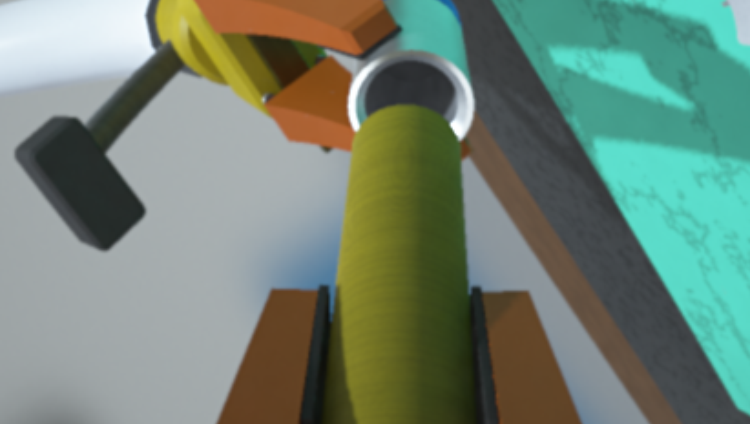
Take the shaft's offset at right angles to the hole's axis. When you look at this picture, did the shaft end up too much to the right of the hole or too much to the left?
left
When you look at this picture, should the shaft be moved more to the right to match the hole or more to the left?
right
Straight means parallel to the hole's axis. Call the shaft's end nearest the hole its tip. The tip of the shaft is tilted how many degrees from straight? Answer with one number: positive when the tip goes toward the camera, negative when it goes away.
+7°
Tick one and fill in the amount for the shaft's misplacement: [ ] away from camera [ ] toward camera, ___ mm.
Toward camera, 4 mm
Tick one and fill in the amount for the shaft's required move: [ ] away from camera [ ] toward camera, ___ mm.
Away from camera, 4 mm
